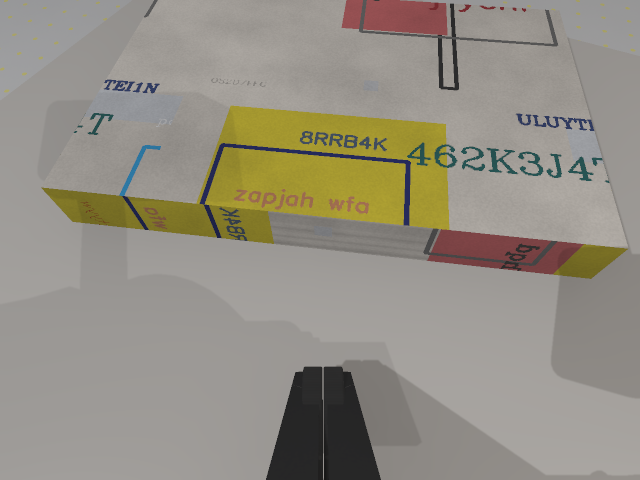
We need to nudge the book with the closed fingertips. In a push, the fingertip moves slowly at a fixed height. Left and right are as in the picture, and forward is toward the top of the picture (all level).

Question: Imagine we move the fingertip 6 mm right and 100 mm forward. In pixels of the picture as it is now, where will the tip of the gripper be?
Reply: (336, 118)

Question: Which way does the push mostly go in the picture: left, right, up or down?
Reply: up

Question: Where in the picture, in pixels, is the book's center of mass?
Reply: (339, 105)

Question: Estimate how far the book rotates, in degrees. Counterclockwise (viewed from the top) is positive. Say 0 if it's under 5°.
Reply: 0
